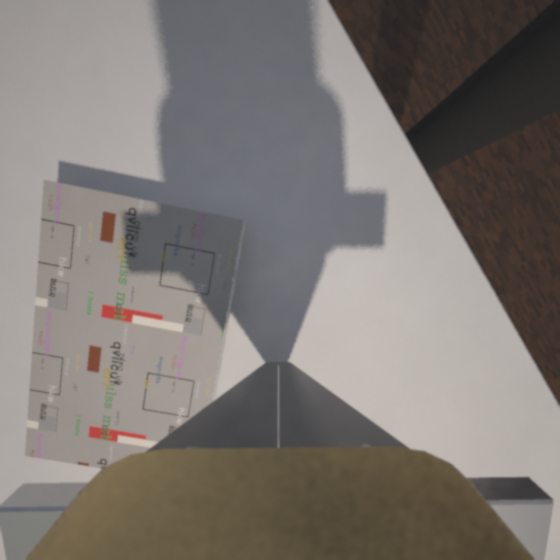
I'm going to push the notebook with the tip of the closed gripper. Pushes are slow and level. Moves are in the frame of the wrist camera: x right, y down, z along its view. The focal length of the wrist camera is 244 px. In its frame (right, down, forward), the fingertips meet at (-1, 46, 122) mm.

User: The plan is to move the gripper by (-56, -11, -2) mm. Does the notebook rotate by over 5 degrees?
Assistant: No.

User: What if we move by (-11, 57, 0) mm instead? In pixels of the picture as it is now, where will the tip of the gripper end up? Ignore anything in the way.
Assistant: (255, 485)

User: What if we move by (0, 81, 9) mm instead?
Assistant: (278, 515)
